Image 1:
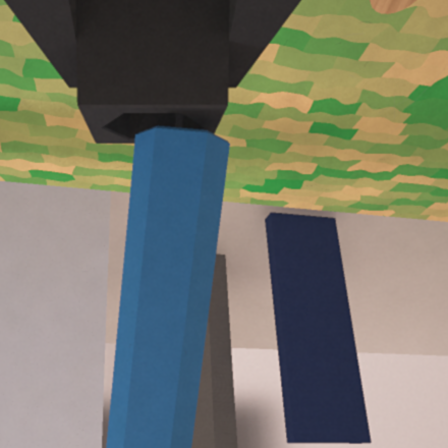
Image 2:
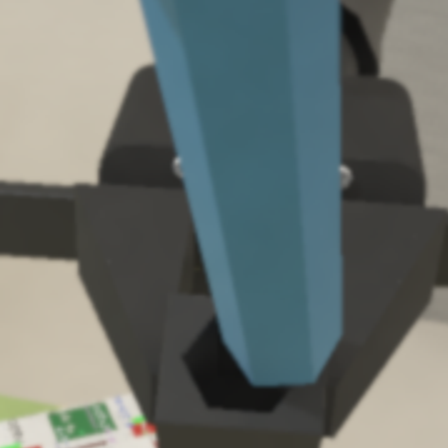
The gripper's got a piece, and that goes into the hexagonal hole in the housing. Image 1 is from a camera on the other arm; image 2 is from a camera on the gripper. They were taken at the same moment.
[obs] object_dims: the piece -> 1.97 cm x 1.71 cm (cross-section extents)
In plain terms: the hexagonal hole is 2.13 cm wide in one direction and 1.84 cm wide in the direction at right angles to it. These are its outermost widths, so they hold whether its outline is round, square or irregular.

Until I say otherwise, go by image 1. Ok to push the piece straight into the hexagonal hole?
Not yet. Swing the piece's rear end 6 deg right and 5 deg to the near side, pivoting on its tip. Turn it 5 deg clockwise, as seen from its rear end. Shift the piece 6.3 mm left and 3.2 mm to the far side. Then push it straight in.
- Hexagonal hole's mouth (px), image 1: (152, 127)
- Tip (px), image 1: (182, 136)
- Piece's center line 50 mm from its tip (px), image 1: (157, 367)
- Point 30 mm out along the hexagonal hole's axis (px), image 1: (152, 268)
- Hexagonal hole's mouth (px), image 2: (244, 361)
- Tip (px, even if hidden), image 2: (282, 338)
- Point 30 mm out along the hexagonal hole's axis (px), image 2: (248, 262)
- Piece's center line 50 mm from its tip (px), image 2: (260, 170)
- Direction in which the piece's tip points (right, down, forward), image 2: [0.11, 0.33, 0.94]
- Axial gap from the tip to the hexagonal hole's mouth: 2.8 mm
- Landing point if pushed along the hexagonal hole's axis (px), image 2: (281, 346)
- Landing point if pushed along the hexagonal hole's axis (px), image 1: (182, 122)
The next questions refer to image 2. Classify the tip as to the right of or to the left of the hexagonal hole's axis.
Right
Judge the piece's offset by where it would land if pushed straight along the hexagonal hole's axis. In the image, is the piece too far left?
No
